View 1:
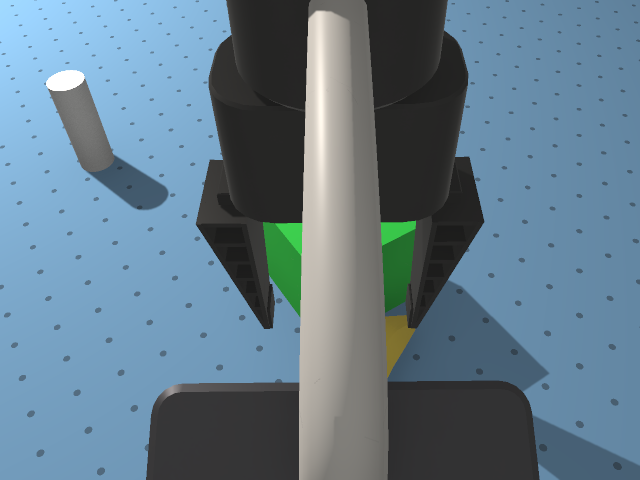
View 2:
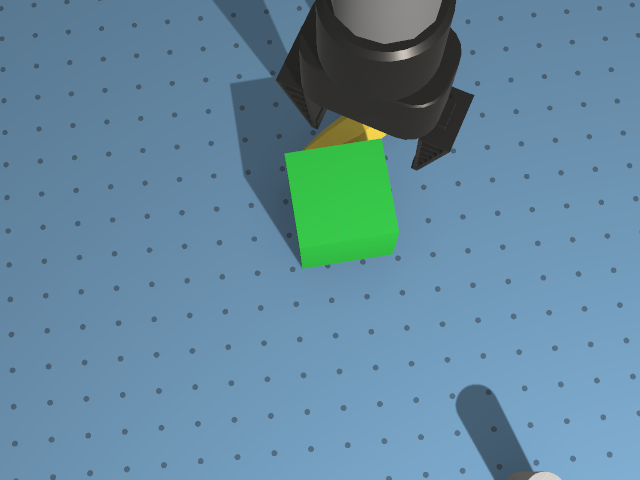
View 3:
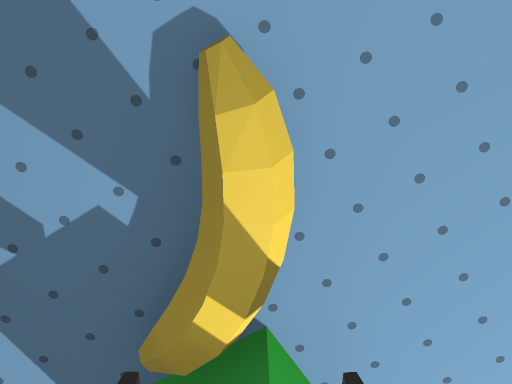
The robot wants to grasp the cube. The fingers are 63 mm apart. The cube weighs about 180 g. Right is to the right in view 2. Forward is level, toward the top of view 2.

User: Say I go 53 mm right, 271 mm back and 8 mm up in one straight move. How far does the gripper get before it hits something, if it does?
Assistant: About 19 mm
